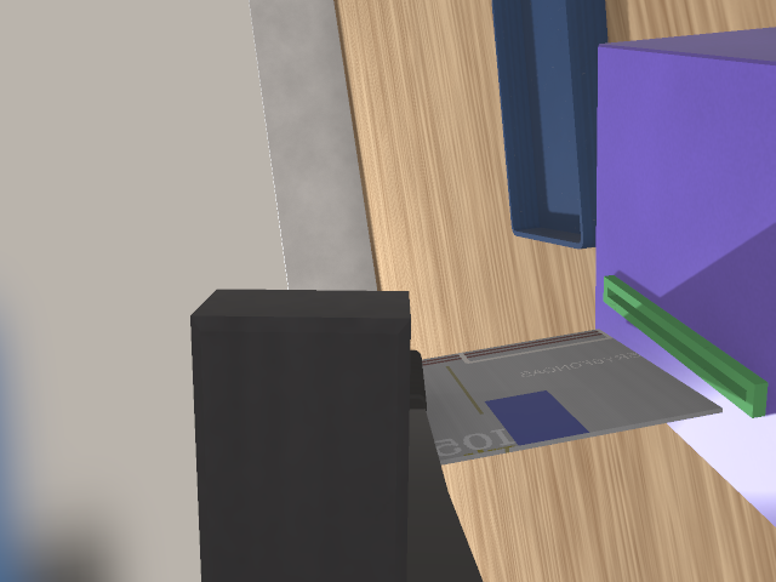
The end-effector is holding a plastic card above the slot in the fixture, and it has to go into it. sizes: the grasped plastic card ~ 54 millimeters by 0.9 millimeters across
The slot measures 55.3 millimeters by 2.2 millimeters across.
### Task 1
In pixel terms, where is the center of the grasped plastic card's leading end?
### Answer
(652, 364)
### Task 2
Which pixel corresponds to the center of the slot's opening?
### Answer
(666, 335)
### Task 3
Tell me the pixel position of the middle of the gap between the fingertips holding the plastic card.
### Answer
(373, 403)
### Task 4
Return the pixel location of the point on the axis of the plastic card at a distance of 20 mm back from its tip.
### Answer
(559, 380)
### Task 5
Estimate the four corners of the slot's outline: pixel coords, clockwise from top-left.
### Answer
(607, 287), (746, 390), (745, 401), (607, 296)
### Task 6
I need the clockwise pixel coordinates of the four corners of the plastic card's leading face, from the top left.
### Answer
(602, 330), (719, 404), (719, 409), (602, 333)
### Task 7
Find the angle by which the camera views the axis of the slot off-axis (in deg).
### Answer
64
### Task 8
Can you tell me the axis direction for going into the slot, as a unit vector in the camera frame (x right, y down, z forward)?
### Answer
[0.98, -0.13, 0.14]
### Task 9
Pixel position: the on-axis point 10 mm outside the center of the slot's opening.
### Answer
(619, 342)
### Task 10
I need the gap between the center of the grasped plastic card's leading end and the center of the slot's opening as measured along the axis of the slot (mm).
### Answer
2
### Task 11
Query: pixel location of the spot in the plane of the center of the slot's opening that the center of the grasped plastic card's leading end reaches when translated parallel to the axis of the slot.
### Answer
(662, 362)
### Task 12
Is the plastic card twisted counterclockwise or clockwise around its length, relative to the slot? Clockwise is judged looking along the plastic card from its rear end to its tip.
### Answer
Counterclockwise
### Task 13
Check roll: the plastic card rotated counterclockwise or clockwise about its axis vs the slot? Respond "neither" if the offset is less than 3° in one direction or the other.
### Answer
Counterclockwise
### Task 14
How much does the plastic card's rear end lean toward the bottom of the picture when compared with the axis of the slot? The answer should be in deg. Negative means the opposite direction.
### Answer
+1
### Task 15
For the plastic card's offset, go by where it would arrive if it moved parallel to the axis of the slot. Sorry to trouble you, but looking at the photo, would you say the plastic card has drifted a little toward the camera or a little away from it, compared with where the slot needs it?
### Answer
away
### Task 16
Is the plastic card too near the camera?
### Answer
No
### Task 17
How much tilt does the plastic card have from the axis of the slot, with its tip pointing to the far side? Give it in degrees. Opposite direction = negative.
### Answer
-2
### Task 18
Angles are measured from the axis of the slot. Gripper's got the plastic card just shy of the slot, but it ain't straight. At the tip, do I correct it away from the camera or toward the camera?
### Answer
Away
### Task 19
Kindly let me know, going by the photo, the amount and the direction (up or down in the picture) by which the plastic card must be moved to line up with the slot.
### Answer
Up, 5 mm
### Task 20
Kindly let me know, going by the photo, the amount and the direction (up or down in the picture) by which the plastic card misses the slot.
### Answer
Down, 5 mm
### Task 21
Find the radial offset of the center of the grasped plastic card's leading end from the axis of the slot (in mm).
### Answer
6
